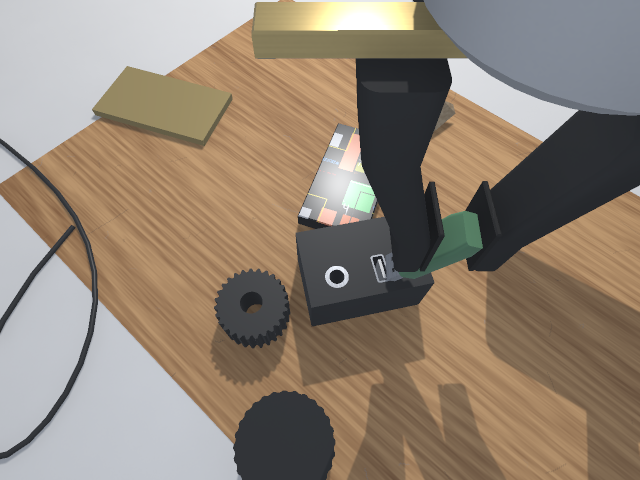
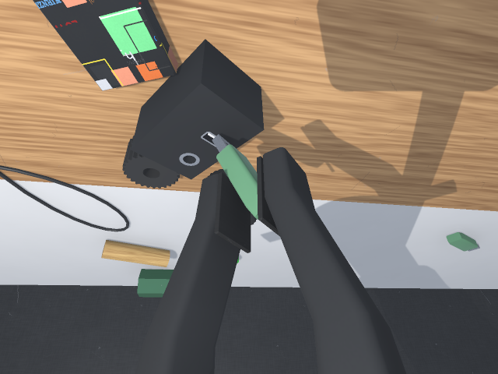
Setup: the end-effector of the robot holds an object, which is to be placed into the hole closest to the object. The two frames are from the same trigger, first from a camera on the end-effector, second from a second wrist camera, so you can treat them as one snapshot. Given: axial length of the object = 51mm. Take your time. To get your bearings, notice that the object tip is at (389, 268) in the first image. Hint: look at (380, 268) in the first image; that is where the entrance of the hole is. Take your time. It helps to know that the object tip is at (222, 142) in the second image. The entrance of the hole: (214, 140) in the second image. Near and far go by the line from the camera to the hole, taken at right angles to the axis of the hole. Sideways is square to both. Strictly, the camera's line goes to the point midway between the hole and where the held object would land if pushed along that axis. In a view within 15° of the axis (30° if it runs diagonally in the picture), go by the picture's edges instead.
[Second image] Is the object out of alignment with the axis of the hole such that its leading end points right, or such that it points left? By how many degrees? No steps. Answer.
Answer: left, 23 deg
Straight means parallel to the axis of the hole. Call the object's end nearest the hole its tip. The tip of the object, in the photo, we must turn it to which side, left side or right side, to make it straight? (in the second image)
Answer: right
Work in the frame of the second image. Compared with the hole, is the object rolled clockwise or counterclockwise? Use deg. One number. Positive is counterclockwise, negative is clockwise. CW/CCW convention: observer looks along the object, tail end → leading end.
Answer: -12
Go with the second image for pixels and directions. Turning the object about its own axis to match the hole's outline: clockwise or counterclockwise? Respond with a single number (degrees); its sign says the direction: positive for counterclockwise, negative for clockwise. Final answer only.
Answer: +12
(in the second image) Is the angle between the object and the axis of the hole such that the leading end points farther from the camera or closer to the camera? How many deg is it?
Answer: farther, 12 deg
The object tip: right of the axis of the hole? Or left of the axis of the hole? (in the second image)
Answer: right
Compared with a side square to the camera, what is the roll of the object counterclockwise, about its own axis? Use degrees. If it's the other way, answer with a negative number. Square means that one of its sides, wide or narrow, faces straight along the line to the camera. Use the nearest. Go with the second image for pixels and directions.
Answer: +13
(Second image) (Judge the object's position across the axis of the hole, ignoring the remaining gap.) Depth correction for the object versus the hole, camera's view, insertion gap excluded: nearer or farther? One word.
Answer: farther
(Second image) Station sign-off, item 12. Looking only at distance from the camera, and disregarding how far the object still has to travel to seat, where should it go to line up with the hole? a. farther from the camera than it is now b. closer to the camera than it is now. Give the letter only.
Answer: a
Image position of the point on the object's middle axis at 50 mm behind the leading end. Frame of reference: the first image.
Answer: (471, 230)
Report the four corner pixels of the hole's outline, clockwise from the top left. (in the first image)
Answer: (372, 257), (381, 255), (389, 279), (379, 281)
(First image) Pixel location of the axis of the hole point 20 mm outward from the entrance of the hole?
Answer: (387, 249)
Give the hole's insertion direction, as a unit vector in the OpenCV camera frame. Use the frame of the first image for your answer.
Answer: [-0.01, 0.46, 0.89]
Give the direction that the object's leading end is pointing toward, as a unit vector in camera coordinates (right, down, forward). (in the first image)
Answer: [-0.44, 0.33, 0.84]
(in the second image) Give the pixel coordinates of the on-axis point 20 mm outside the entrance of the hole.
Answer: (213, 172)
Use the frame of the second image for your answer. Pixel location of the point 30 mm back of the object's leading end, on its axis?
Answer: (247, 181)
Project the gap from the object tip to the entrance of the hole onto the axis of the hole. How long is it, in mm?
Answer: 2.6 mm
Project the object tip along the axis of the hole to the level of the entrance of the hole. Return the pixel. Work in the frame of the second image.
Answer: (222, 139)
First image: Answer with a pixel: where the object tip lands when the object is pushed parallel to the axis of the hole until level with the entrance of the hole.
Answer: (388, 270)
